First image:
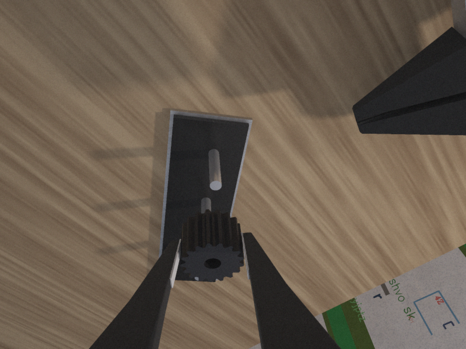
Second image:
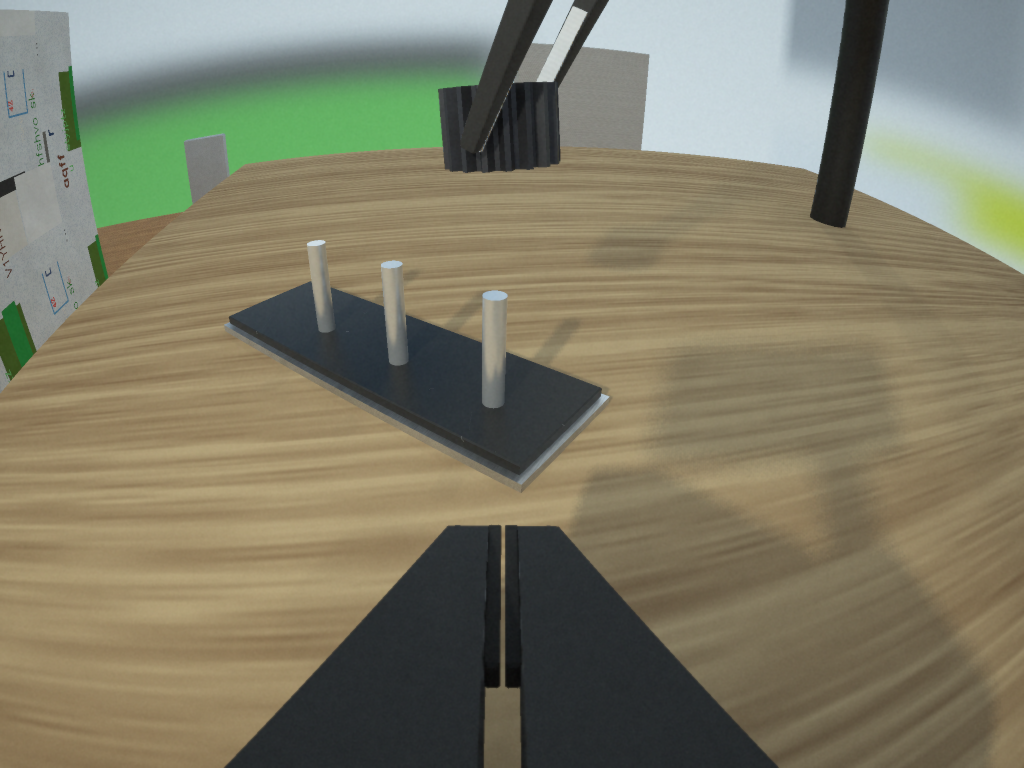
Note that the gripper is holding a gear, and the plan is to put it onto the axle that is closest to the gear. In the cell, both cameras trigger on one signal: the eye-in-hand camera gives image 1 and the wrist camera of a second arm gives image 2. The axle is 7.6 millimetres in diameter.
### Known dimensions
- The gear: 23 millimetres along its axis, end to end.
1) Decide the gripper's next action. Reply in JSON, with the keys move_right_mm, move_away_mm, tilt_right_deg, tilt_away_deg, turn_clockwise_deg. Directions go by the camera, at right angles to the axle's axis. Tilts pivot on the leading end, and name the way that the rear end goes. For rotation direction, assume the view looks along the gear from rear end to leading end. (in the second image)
{"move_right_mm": -1.3, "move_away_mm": -3.8, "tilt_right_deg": 5, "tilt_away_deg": -2, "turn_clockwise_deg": 0}

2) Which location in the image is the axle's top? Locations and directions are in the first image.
(215, 185)

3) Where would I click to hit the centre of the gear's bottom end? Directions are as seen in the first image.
(211, 229)

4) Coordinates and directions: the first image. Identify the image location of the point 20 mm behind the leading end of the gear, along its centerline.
(212, 259)

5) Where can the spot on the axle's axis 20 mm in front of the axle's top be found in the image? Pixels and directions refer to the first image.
(217, 205)

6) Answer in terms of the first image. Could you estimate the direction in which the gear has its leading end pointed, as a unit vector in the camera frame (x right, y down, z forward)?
[-0.08, -0.65, 0.76]

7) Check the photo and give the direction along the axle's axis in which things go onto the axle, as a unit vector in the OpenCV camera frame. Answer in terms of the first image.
[-0.08, -0.58, 0.81]

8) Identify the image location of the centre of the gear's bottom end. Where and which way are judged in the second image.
(502, 163)

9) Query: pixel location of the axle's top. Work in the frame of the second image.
(494, 295)

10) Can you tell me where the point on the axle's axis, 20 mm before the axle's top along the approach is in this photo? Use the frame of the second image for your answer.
(496, 231)

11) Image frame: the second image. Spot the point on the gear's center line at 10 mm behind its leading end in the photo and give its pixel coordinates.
(500, 128)

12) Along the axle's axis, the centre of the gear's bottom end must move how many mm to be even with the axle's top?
39.1 mm

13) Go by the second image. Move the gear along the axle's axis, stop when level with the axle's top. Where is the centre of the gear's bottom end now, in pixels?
(499, 290)

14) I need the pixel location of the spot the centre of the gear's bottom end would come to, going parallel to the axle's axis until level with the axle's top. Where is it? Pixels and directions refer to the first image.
(209, 186)

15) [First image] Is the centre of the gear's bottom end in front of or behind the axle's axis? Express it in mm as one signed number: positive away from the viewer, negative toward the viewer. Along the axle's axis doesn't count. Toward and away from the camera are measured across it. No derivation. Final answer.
0.5
